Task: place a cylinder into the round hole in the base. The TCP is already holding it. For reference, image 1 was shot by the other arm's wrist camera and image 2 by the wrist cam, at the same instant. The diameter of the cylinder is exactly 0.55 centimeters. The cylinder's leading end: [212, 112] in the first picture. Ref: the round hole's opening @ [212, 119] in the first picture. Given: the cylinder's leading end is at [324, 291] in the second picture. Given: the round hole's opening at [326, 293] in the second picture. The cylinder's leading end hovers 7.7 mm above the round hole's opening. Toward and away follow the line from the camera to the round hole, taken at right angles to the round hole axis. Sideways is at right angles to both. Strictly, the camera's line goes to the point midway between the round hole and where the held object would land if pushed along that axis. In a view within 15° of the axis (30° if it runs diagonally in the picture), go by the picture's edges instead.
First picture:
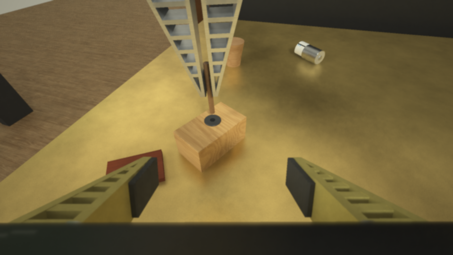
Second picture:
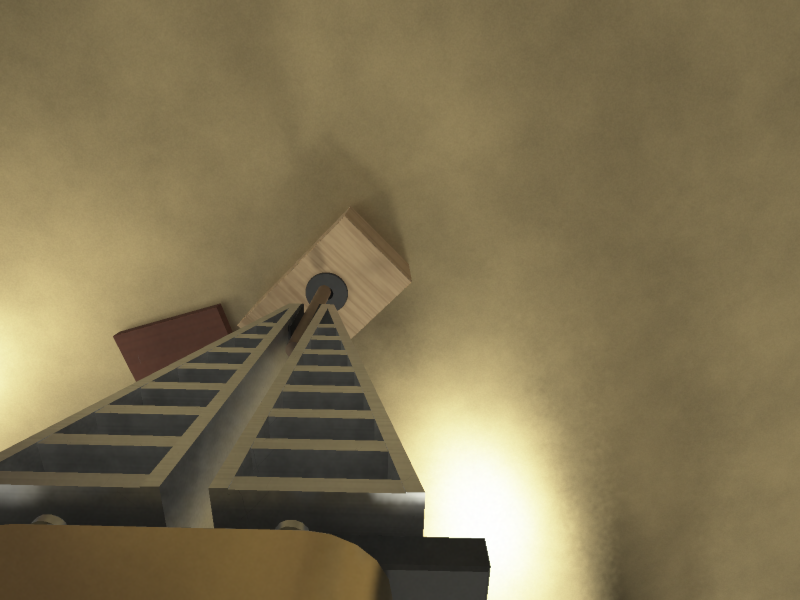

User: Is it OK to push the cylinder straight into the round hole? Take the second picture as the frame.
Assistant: Not yet. Swing the cylinder's back end 2 degrees toward the camera, pivoting on its tip. Shift the cylinder 0.13 cm right and 0.31 cm away from the camera. Then push it straight in.
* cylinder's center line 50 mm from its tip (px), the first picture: [206, 69]
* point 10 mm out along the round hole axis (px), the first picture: [212, 112]
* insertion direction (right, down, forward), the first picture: [0.01, 0.72, 0.70]
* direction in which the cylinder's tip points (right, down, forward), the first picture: [0.04, 0.70, 0.71]
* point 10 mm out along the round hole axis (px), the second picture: [323, 300]
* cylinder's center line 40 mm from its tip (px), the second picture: [305, 329]
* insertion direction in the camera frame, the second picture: [-0.02, -0.31, 0.95]
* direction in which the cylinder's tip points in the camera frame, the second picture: [0.01, -0.33, 0.94]
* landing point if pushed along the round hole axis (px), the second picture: [326, 286]
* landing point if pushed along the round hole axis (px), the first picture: [212, 117]
